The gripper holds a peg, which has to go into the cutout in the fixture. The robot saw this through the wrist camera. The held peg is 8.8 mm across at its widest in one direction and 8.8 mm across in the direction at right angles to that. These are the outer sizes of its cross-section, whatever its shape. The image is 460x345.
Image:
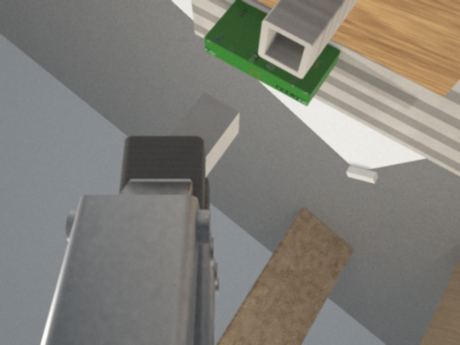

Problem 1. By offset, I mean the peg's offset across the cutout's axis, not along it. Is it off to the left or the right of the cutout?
left

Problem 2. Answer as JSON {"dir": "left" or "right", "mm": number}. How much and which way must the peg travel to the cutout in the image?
{"dir": "right", "mm": 2.5}

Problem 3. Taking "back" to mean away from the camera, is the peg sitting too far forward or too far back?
too far back

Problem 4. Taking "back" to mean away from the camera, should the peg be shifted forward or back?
forward
